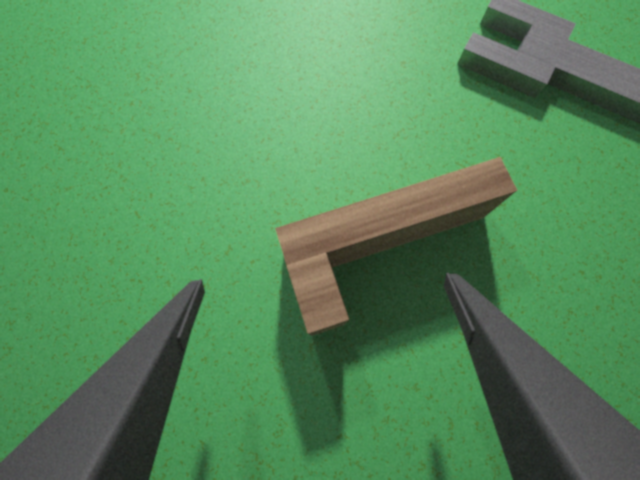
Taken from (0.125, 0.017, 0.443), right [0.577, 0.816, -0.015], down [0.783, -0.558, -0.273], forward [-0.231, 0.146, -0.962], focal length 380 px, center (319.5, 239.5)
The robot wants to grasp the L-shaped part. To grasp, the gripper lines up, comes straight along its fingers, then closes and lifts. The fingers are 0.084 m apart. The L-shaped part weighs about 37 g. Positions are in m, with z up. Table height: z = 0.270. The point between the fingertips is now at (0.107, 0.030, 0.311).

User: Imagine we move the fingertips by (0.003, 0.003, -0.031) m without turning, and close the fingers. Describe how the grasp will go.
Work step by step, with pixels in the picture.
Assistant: Open fingertips: (236, 298) and (433, 293)
Their height above the table: 0.010 m
Way in: clear.
The fingers overlap it by 0.023 m from their tips.
Width at the pads: 0.020 m
Once gripped, the pads press on it head-on.
Weight: about 37 g
Center of mass: (375, 237)
The pads can hold that.
Answer: It's held firmly, and lifts cleanly.

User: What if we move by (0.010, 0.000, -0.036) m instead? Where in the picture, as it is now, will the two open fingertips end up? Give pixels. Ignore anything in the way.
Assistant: (241, 318) and (435, 313)
